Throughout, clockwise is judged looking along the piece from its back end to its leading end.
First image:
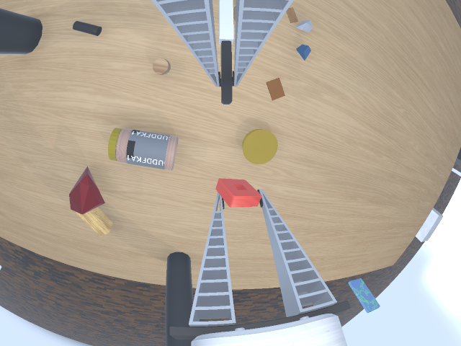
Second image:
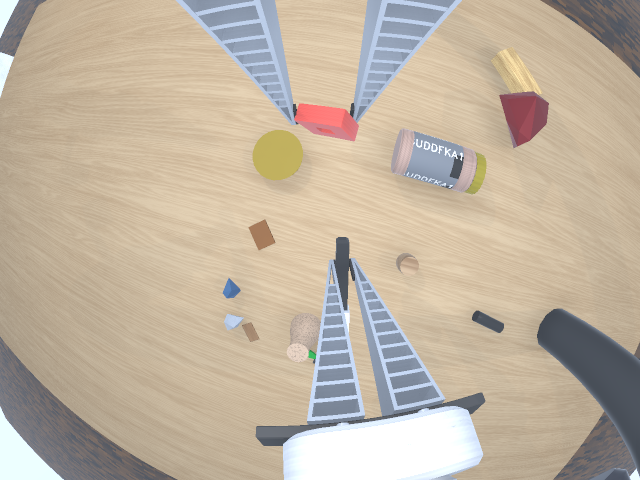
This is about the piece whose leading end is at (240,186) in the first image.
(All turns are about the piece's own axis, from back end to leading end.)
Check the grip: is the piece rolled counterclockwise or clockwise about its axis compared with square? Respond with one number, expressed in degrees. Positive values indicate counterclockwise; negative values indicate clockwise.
-22
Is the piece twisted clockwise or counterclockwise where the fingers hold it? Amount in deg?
clockwise, 22°
